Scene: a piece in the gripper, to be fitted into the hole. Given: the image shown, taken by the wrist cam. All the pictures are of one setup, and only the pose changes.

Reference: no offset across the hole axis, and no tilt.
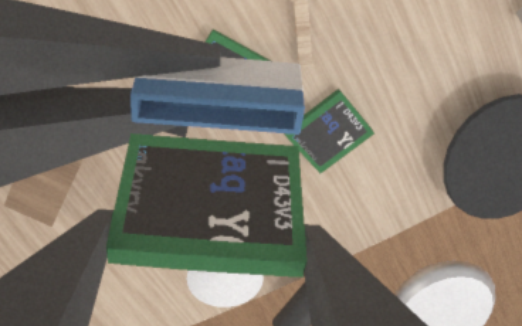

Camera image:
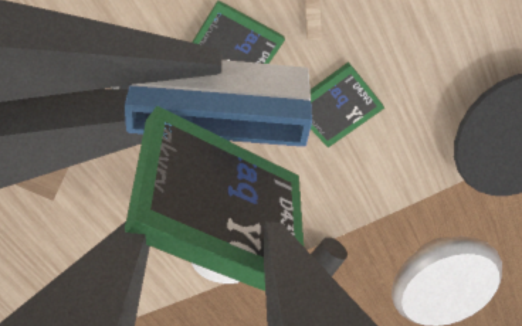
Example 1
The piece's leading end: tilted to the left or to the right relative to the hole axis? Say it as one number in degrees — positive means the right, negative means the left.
-1

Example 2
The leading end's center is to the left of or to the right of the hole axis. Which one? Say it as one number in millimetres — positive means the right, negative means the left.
+2.7

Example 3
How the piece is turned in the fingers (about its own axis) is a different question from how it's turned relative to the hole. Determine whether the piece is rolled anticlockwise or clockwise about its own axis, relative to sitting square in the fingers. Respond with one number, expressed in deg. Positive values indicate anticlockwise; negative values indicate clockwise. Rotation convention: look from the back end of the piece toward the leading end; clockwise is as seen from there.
-28

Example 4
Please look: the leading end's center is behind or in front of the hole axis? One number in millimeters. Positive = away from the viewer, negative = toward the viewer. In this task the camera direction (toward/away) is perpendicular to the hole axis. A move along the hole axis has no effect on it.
+5.3

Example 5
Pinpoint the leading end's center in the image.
x=225, y=148

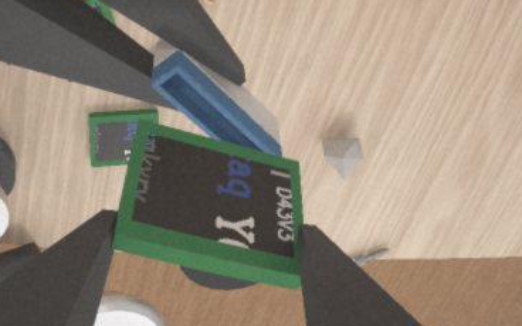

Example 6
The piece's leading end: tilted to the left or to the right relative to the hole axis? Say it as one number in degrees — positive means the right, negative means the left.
+3

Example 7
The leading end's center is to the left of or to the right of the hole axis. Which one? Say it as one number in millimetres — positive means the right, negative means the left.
-1.1

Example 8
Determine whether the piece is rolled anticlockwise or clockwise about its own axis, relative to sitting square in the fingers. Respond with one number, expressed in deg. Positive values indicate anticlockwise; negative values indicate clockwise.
-14

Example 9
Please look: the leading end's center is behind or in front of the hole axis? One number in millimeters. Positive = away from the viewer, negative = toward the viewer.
-7.3

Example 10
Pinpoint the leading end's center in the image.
x=217, y=147

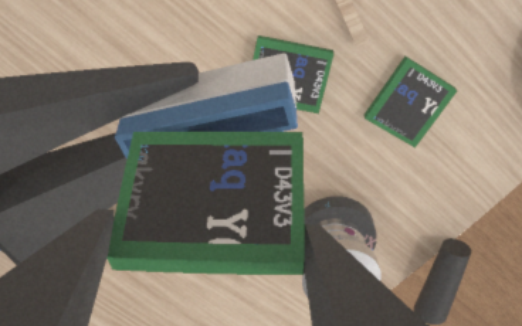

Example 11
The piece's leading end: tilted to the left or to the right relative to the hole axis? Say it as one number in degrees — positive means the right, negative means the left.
+1

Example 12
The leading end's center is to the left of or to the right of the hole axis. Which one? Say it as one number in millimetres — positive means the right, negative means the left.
+3.9

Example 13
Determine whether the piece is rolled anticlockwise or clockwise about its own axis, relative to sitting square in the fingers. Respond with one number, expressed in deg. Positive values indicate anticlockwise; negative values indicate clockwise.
+8

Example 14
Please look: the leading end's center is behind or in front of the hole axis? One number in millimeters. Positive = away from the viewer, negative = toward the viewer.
-1.5

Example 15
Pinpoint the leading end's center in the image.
x=217, y=139

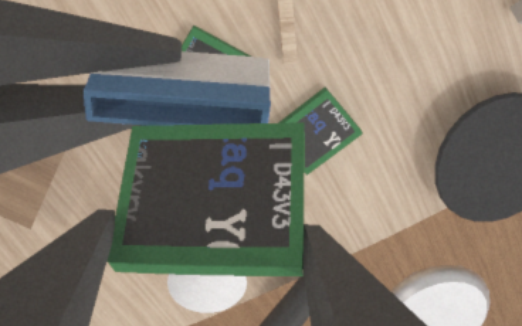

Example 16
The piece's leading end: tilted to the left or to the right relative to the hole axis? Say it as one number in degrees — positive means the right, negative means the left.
+1

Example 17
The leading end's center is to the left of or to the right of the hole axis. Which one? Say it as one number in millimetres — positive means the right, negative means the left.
+12.2

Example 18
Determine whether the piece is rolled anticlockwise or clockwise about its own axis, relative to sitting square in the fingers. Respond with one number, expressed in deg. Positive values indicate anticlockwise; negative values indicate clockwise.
+11

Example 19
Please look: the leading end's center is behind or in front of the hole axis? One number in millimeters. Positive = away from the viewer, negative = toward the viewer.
+0.3

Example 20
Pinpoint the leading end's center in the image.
x=217, y=130

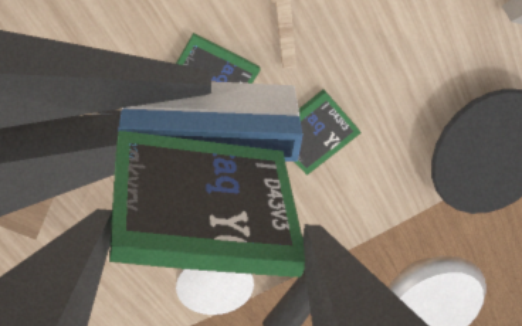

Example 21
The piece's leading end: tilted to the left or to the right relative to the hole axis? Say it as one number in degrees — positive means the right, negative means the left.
-4

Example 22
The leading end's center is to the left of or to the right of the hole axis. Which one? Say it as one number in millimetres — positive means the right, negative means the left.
-2.8

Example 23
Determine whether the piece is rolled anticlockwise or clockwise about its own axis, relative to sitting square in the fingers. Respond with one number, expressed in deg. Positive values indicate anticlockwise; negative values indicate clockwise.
-9

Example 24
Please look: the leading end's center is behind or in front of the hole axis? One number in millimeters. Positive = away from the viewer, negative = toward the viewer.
-0.2

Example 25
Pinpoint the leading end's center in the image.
x=200, y=149

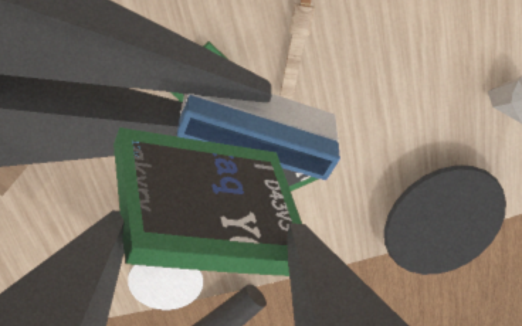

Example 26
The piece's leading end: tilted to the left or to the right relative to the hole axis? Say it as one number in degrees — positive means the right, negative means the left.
-15

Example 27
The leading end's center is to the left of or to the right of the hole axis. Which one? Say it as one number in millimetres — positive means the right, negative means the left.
-18.5

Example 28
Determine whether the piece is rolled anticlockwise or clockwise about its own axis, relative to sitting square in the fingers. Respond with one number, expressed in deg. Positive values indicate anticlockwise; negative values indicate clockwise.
-17

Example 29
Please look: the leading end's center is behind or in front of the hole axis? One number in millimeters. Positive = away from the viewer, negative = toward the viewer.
-13.1

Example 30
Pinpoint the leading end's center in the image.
x=197, y=148

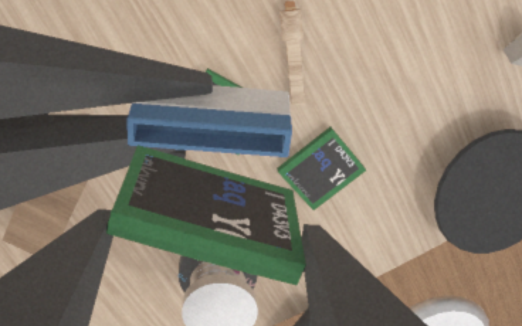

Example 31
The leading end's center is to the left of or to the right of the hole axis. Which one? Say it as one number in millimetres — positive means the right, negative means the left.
+2.3

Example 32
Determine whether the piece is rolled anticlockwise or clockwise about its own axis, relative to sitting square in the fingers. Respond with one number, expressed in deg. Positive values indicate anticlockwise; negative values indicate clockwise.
-13

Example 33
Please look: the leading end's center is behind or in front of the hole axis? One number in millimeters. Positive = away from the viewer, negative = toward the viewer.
-0.3

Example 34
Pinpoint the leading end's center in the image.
x=213, y=177
